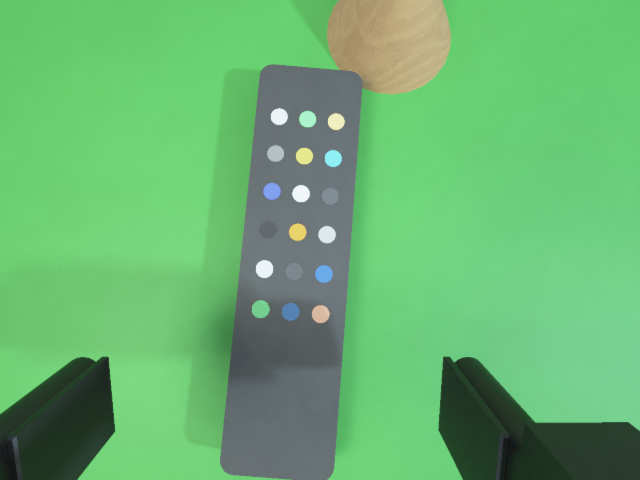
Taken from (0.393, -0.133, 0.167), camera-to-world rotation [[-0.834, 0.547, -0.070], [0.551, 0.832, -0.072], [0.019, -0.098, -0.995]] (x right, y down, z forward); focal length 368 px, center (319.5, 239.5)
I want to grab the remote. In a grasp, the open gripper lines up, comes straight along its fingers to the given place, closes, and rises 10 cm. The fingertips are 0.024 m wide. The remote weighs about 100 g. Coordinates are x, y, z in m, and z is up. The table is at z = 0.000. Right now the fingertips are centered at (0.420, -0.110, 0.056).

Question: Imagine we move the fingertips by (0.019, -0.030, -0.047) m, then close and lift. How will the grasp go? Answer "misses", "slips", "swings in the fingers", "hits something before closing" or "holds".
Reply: hits something before closing

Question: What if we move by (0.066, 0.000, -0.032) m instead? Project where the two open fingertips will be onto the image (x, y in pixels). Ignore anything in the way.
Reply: (1, 470) and (264, 469)

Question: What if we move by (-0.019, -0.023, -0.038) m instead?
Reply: (177, 286) and (413, 287)

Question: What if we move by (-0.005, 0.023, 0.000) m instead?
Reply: (169, 452) and (499, 450)

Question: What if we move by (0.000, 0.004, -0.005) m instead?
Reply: (128, 399) and (441, 398)

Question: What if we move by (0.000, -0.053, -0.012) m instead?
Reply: (51, 245) and (337, 246)

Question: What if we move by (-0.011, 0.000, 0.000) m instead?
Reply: (146, 371) and (470, 371)
